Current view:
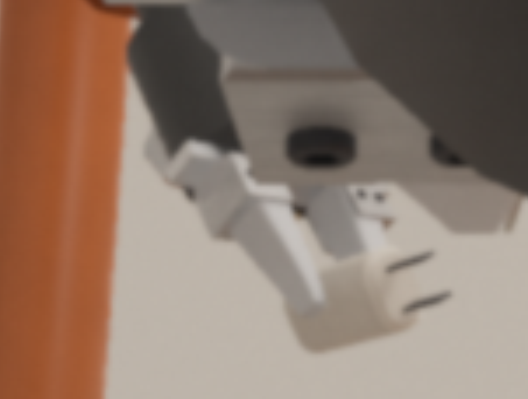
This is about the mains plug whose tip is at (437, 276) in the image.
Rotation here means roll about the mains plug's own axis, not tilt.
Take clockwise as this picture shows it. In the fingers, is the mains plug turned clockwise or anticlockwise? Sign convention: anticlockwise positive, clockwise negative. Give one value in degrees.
26
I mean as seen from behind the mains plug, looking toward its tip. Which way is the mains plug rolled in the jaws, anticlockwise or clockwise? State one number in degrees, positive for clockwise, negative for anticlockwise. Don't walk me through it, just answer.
26
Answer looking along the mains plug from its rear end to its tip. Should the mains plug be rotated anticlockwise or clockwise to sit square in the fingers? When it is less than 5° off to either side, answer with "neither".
Anticlockwise
